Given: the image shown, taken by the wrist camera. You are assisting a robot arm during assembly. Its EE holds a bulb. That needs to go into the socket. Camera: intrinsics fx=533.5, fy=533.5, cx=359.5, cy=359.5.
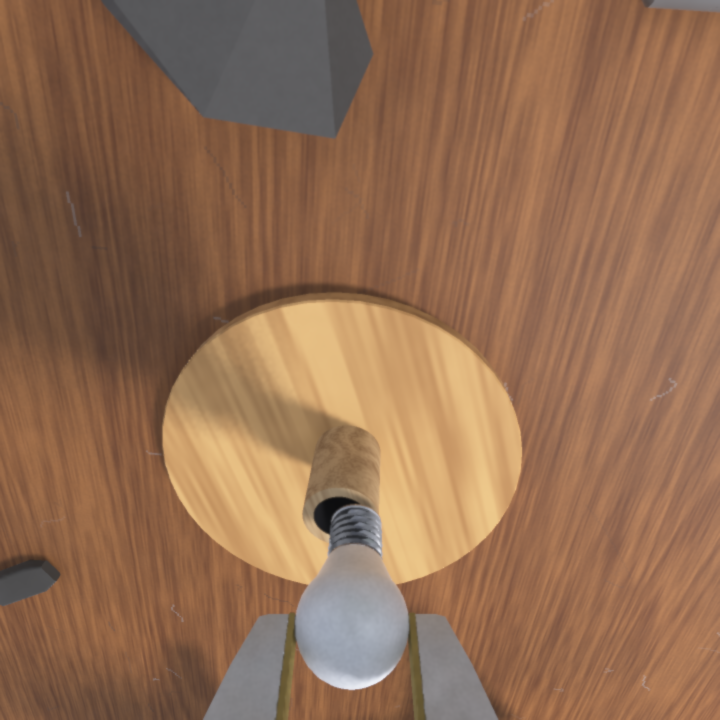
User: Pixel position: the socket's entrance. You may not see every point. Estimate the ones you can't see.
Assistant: (340, 517)
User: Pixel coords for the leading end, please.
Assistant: (356, 521)
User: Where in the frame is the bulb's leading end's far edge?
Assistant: (354, 538)
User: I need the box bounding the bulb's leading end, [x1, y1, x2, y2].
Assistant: [331, 503, 381, 538]
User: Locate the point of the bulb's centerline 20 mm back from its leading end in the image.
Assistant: (353, 597)
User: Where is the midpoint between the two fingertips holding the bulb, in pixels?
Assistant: (352, 621)
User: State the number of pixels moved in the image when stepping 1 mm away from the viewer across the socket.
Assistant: 3.2
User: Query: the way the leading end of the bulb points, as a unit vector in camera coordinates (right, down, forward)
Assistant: [0.03, -0.49, 0.87]
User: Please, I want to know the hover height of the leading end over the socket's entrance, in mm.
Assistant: 2
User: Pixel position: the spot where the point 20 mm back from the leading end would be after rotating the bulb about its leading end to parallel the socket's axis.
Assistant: (350, 595)
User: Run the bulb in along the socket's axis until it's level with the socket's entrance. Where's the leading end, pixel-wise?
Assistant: (356, 515)
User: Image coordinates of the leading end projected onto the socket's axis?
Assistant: (339, 523)
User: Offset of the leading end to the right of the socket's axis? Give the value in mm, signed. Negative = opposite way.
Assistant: 4
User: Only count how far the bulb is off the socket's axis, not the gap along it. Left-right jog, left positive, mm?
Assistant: 4 mm
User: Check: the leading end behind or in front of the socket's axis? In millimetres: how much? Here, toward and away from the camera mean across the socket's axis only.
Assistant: 1 mm in front
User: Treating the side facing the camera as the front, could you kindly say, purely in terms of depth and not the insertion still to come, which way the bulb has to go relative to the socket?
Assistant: Toward the back
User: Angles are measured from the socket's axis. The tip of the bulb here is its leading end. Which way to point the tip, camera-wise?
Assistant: Away from the camera.
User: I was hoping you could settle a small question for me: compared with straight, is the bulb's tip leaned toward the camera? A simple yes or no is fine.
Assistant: Yes
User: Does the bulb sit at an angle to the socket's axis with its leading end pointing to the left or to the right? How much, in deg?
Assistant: 1° left
